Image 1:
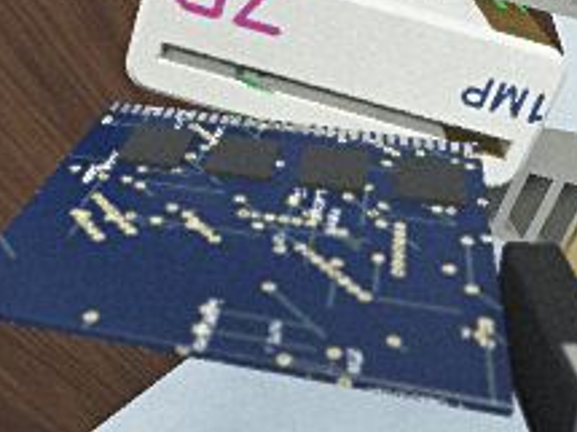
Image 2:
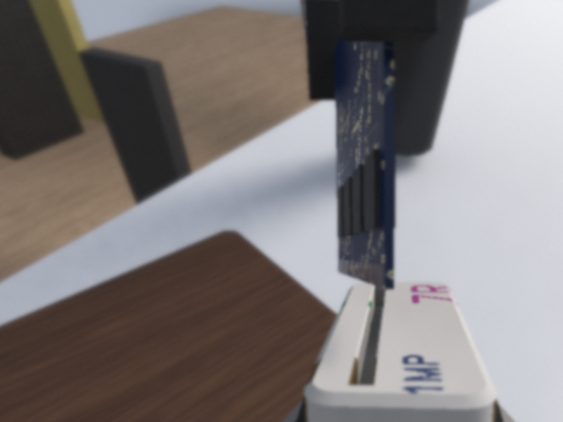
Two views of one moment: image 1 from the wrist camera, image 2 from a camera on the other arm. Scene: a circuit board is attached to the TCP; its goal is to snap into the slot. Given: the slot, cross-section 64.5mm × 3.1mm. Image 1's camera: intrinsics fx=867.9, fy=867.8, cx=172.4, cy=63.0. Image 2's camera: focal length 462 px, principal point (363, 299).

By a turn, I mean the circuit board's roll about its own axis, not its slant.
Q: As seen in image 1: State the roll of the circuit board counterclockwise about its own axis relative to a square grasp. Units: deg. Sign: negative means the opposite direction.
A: 0
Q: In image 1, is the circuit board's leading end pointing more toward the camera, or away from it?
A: away
